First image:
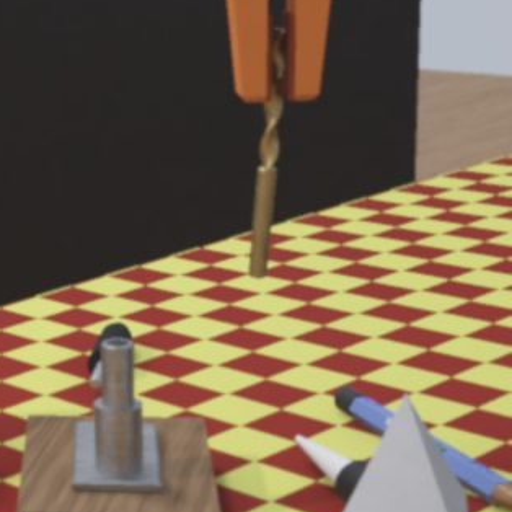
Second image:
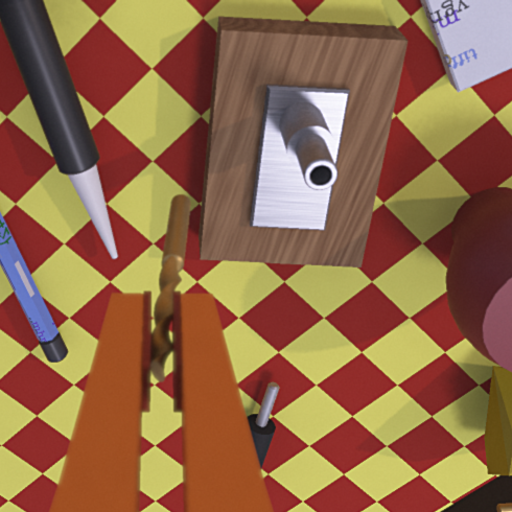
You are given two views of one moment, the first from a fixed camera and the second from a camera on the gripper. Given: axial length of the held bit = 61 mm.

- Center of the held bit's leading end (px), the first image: x=257, y=276
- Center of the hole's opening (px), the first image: x=117, y=342
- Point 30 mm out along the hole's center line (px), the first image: x=116, y=227
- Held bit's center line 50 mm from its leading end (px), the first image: x=276, y=75
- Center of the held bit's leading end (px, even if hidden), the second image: x=180, y=202
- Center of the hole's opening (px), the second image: x=320, y=175
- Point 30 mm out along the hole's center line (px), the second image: x=343, y=235
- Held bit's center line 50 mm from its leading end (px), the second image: x=163, y=332
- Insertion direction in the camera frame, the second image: [0.01, -0.52, 0.86]
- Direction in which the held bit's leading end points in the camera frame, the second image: [0.09, -0.52, 0.85]
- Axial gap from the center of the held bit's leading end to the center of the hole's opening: 17 mm
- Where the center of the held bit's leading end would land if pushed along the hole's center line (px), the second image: x=179, y=170
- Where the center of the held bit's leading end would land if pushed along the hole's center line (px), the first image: x=256, y=342
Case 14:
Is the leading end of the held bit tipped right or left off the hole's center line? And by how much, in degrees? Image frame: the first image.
Left, 4.4°
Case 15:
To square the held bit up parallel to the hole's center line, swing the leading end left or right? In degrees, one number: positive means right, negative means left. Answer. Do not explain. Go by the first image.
4.4
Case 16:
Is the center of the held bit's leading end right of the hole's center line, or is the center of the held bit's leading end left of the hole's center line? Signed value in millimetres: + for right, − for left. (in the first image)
34
